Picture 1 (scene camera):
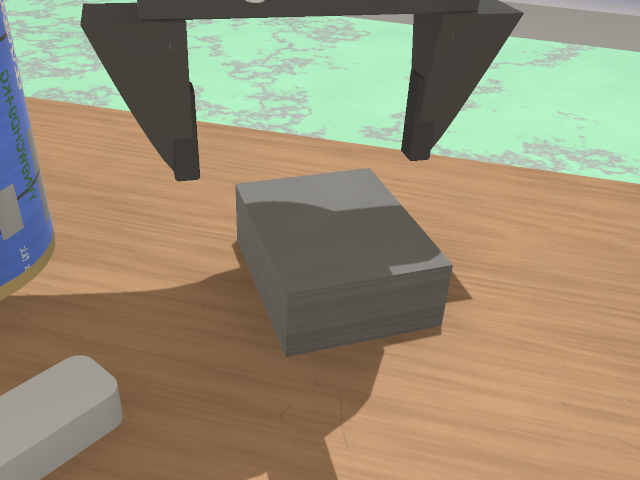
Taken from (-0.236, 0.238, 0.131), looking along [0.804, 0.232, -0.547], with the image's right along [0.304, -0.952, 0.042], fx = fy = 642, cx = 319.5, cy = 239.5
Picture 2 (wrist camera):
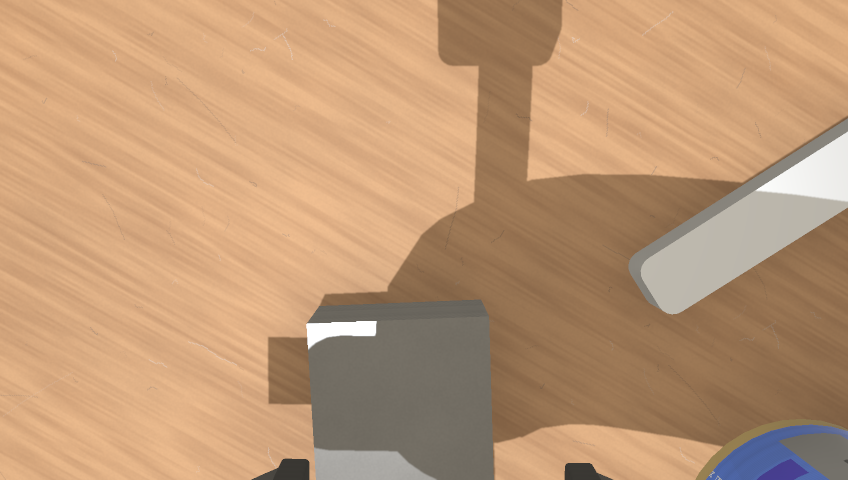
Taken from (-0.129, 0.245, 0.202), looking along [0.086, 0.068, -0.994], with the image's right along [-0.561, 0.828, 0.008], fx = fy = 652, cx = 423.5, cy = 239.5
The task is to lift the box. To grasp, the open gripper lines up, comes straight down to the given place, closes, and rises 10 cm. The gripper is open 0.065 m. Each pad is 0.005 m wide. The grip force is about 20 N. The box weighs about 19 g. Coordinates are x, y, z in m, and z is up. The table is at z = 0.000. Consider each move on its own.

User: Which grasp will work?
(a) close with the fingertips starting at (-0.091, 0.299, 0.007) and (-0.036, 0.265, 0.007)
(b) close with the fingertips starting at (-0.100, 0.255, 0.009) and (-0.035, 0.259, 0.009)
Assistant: (a)
